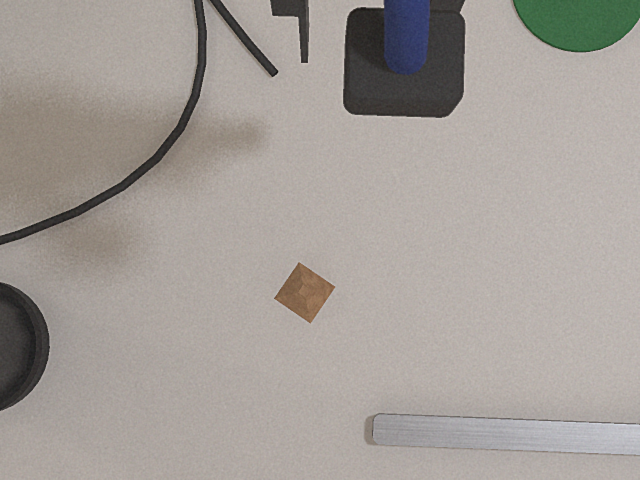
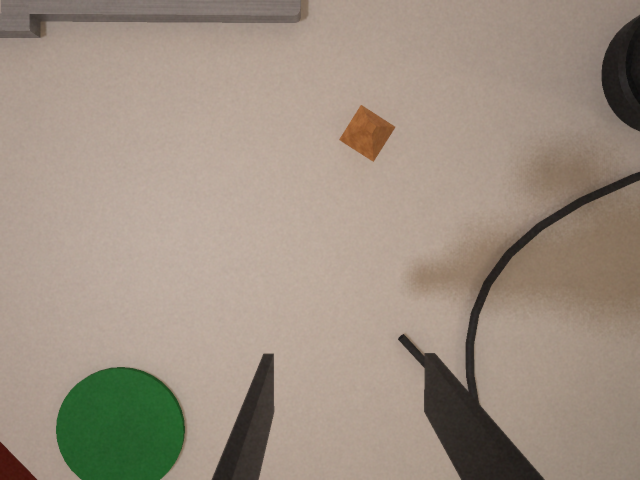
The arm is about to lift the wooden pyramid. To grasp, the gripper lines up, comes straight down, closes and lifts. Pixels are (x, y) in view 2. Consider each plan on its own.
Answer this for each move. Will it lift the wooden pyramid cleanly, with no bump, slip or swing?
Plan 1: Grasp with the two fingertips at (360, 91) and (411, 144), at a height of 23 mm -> No
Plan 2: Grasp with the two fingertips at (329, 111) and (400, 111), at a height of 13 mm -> No
